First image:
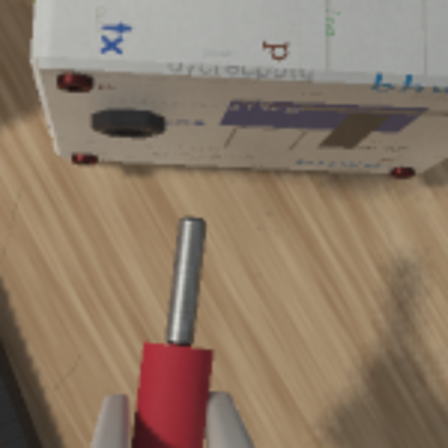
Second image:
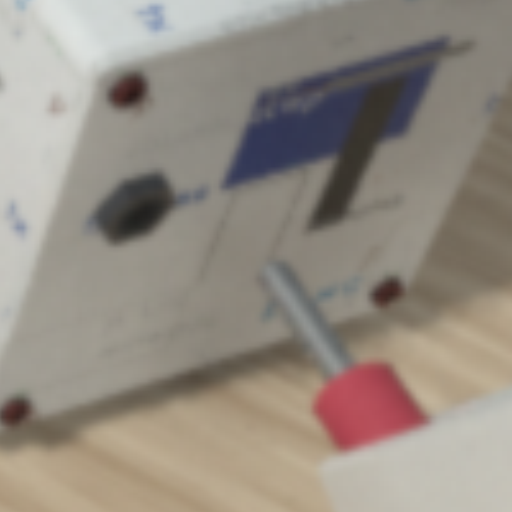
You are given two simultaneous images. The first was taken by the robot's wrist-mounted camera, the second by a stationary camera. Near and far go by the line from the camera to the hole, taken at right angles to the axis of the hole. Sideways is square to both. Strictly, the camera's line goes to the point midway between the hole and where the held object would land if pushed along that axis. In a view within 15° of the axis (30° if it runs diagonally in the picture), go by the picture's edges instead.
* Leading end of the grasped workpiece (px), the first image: (193, 218)
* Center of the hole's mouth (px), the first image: (127, 132)
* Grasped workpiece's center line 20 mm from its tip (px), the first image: (177, 360)
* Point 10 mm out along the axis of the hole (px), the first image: (124, 202)
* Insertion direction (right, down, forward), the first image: [0.04, -0.96, 0.27]
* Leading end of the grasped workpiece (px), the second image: (269, 269)
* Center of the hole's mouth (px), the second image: (141, 216)
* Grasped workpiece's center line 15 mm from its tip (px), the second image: (338, 369)
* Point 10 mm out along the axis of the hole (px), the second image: (189, 279)
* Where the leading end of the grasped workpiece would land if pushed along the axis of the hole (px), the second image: (212, 196)
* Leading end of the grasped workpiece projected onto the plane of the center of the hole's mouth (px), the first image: (196, 136)

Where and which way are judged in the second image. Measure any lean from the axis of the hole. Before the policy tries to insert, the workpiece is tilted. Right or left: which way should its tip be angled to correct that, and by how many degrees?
Left, 3.3 degrees

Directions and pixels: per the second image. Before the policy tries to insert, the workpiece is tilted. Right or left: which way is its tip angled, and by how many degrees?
Right, 3.3 degrees

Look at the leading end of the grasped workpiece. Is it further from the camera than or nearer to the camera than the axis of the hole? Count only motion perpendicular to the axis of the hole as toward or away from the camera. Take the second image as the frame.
Further

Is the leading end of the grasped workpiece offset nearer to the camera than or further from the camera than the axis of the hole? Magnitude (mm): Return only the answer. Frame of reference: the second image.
Further, 5.9 mm
